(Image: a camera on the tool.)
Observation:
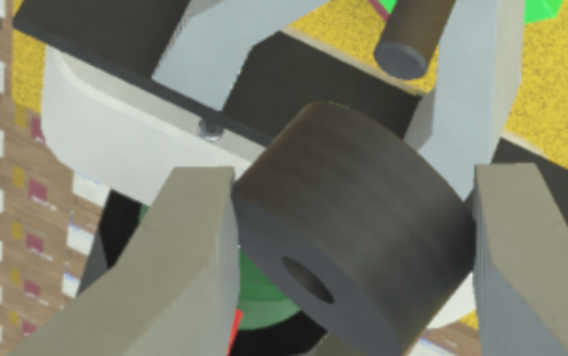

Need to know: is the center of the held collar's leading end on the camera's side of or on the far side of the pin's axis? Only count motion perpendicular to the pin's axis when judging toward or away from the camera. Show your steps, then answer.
Leading end at [392, 183], pin at [398, 64]
Gap along the axis ≈ 15.9 mm
Pushed straight on, it lands at [439, 67]
Its miss has a component of 13.2 px towards the camera
Scale that way ≈ 5.32 px/mm
Offset = 13.2 / 5.32 = 2.5 mm
Final answer: camera's side

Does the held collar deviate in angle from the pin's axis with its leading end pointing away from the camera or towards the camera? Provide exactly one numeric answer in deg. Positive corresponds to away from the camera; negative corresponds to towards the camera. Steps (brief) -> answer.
If it were straight, the held collar would be seen about 59° from end-on
It's seen about 71° from end-on
Its tail end leans 71 - 59 = 12° away from the camera, so its leading end points towards the camera
Final answer: -12

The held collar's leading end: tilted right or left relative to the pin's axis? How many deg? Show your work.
Leading end at [392, 183]
10 mm back along its center line: [329, 254]
If it were straight, that would be at [359, 264]
The difference has a component of 30.9 px left
At about 10.1 px/mm, that's 30.9 / 10.1 = 3.1 mm
Its tail end leans asin(3.1 / 10) = 18° that way, so its leading end points right
Final answer: 18° right

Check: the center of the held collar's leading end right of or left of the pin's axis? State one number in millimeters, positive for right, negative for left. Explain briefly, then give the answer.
Leading end at [392, 183], pin at [398, 64]
Gap along the axis ≈ 15.9 mm
Pushed straight on, it lands at [439, 67]
Its miss has a component of 38.8 px right
Scale that way ≈ 9.1 px/mm
Offset = 38.8 / 9.1 = 4.3 mm
Final answer: 4.3

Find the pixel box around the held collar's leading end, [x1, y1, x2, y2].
[304, 100, 485, 264]

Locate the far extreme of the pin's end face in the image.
[393, 77]

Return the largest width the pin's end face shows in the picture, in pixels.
49

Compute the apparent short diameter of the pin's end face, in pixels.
28

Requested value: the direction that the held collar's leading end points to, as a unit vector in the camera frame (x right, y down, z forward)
[0.63, -0.68, 0.37]

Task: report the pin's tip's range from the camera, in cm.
15.3 cm
